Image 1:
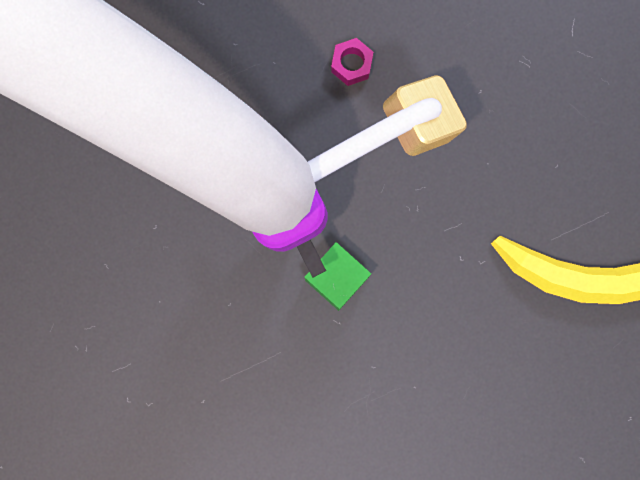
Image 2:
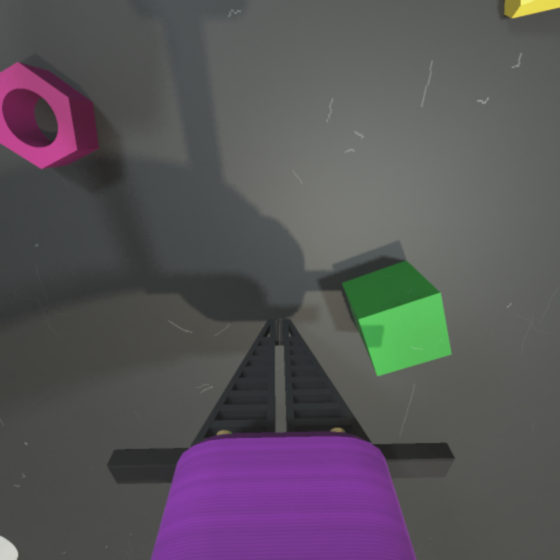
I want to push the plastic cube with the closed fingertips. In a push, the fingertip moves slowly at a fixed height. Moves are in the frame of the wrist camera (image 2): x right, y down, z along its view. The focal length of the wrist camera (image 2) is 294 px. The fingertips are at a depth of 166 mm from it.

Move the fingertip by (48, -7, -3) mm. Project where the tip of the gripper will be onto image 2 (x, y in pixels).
(365, 310)

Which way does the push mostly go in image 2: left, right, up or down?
right

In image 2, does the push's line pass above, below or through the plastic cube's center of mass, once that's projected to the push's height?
Through it

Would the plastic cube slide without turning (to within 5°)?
Yes
